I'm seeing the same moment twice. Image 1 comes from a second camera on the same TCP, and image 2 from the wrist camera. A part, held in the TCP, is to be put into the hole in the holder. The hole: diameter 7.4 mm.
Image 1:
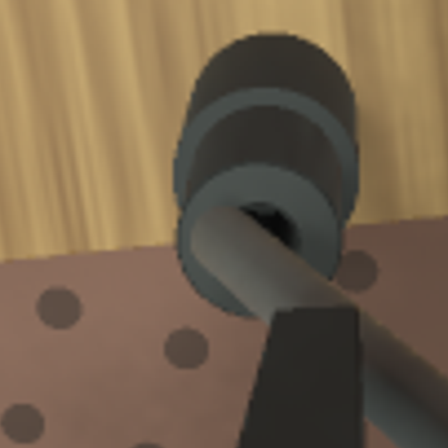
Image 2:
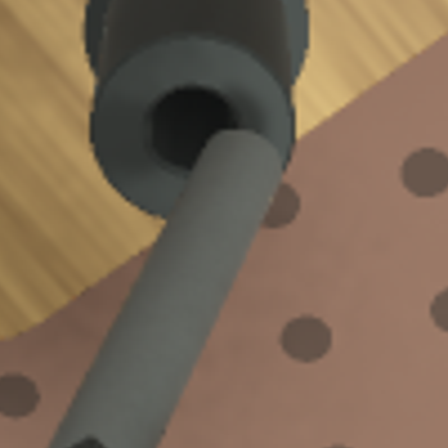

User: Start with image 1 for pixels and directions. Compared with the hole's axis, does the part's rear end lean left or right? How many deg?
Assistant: Right, 20°
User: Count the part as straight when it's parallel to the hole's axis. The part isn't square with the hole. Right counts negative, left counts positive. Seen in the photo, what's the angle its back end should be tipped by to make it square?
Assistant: 20°
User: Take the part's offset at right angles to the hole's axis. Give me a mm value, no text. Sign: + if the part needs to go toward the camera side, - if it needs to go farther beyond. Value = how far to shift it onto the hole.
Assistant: -2
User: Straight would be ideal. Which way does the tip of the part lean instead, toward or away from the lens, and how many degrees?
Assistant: Away from the lens, 4°
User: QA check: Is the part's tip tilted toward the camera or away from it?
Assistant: The tip is tilted 4° away from the camera.
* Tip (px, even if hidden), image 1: (220, 235)
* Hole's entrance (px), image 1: (259, 242)
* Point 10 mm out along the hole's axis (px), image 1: (255, 272)
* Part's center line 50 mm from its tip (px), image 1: (410, 401)
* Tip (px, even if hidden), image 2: (245, 158)
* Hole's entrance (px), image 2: (192, 131)
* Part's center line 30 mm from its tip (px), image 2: (126, 400)
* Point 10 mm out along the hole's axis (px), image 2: (190, 180)
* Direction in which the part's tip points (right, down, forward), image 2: [0.33, -0.51, 0.79]
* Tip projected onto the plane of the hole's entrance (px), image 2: (245, 132)
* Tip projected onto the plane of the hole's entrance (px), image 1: (222, 220)
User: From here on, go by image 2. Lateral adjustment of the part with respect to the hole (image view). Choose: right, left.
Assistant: Left
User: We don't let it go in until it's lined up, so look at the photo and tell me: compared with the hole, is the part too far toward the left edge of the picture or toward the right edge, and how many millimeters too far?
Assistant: Toward the right edge, 4 mm
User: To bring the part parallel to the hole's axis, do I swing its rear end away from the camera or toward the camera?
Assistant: Toward
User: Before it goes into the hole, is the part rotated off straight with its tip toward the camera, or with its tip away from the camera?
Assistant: It's rotated with its tip toward the camera.
